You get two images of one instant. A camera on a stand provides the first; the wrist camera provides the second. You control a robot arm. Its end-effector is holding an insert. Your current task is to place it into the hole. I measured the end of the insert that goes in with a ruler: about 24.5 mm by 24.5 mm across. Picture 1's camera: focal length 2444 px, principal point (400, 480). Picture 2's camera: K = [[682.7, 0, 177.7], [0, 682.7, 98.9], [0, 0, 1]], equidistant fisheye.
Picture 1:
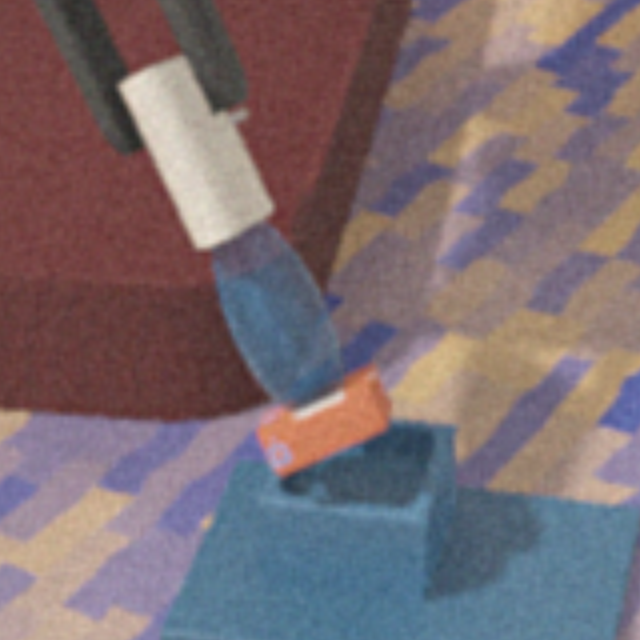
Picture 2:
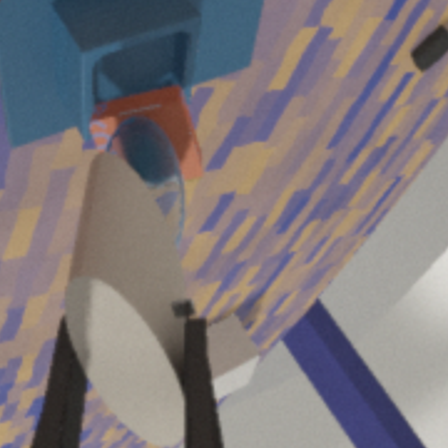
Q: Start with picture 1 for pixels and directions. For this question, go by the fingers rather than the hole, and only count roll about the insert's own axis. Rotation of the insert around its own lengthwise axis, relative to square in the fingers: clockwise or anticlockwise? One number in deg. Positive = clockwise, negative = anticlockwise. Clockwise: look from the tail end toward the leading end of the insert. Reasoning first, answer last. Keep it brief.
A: Across its leading end, its midline runs from (285, 465) to (389, 418)
Square in the fingers, that would run from (288, 461) to (387, 421)
So it's rolled about 15° anticlockwise
Final answer: -15

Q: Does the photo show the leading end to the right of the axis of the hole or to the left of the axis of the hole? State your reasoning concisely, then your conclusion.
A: Leading end at (337, 441), hole at (359, 460)
Gap along the axis ≈ 10.1 mm
Pushed straight in, it lands at (338, 482)
Its miss has a component of 21.6 px to the left
Scale that way ≈ 4.89 px/mm
Offset = 21.6 / 4.89 = 4.4 mm
Final answer: Left

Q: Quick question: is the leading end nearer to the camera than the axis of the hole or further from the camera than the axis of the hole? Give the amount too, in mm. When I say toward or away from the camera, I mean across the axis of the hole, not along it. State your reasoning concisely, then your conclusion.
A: Picture 1: leading end at (337, 441), hole at (359, 460)
Picture 2: leading end at (149, 130), hole at (141, 81)
Let g be the gap along the axis, d the offset away from picture 1's camera, and s the offset to the right in picture 1
s ≈ -4.4 mm
In picture 1 it looks 3.8 mm out along the axis: 0.82 g + 0.58 d = 3.8
In picture 2 it looks 12.1 mm out along the axis: 0.79 g - 0.6 d + 0.13 s = 12.1
Solving: g = 10.1 mm, d = -7.8 mm
Final answer: Nearer, 7.8 mm

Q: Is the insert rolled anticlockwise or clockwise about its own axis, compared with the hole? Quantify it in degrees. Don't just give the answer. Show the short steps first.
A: Across its leading end, its midline runs from (285, 465) to (389, 418)
Matched to the hole, that would run from (288, 461) to (387, 421)
So it's rolled about 15° anticlockwise
Final answer: Anticlockwise, 15 deg

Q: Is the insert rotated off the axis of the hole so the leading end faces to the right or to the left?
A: Right

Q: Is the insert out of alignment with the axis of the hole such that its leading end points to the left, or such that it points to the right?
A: Right

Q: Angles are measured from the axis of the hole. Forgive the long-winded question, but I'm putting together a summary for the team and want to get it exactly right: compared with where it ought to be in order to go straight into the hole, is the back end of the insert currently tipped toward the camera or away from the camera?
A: Away

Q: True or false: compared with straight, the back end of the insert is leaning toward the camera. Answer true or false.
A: false
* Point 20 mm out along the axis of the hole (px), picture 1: (358, 379)
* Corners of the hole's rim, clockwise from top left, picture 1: (309, 415), (438, 430), (412, 507), (277, 491)
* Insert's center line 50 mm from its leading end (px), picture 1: (229, 215)
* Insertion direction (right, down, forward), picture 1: [0.00, 0.81, 0.59]
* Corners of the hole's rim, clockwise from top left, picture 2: (94, 59), (191, 29), (182, 100), (95, 131)
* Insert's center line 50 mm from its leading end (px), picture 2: (139, 256)
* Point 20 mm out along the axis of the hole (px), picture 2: (177, 132)
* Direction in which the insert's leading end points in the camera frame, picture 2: [0.01, -0.49, 0.87]
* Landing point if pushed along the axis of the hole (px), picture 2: (132, 105)

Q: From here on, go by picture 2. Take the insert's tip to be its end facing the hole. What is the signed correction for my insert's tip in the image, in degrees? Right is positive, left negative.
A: -19°

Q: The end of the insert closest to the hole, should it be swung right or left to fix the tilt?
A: It should be swung left.

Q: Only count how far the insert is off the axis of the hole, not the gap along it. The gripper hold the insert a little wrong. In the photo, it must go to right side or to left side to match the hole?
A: Right side

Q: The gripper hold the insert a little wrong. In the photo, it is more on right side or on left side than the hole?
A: Left side
